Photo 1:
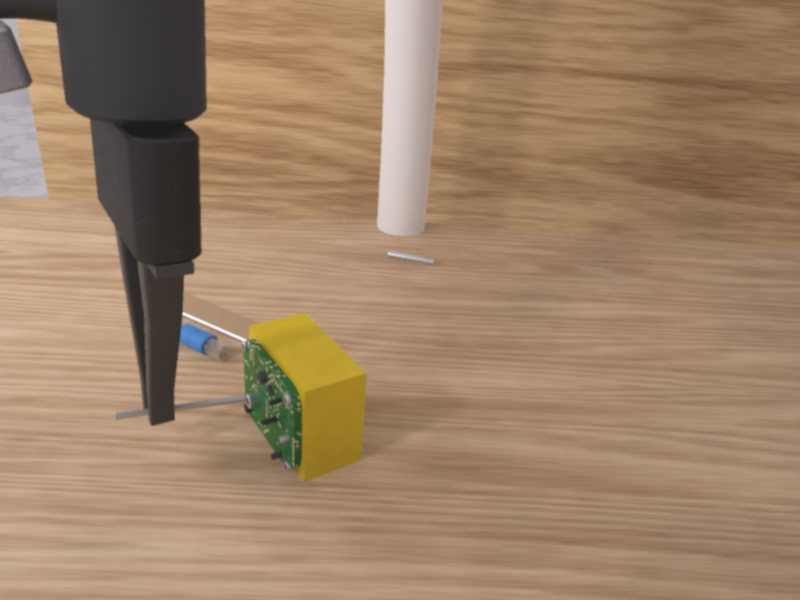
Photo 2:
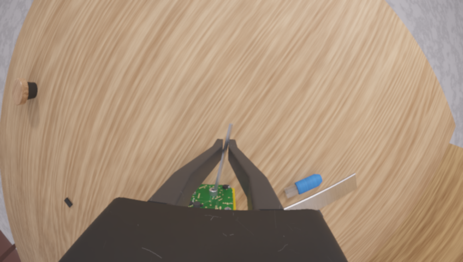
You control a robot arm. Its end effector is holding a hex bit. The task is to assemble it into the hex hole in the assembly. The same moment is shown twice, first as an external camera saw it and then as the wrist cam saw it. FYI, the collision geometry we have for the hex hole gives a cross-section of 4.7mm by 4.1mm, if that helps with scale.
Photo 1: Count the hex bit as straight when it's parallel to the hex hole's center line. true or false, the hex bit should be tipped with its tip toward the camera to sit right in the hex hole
false
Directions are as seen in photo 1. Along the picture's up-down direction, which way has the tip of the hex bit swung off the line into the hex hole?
Downward
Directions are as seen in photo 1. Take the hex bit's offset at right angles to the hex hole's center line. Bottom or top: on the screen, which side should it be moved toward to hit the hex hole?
bottom
